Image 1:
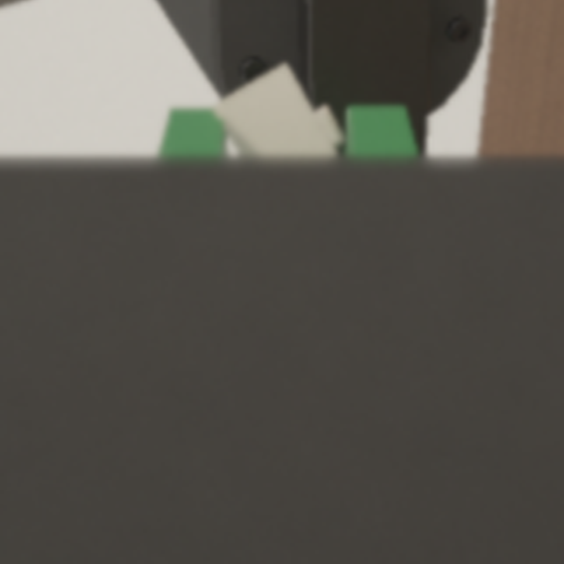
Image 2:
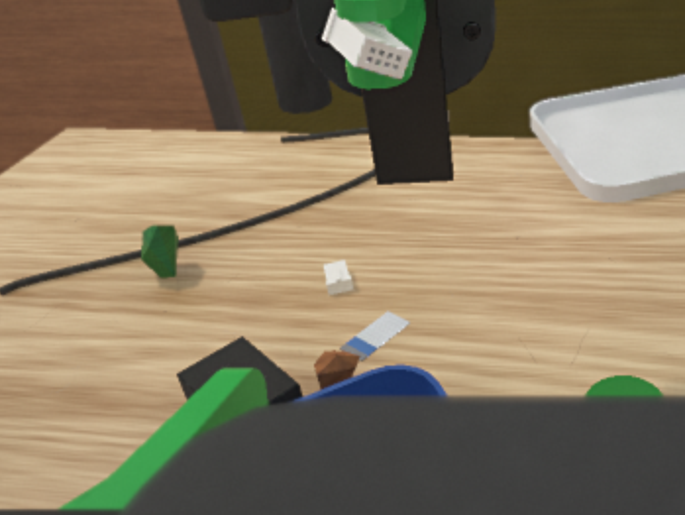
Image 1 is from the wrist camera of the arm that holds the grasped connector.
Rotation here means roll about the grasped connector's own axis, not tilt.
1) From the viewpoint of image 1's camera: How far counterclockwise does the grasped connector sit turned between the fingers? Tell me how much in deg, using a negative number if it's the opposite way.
30
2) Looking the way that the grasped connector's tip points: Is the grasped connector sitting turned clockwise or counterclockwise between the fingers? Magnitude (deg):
30 deg counterclockwise
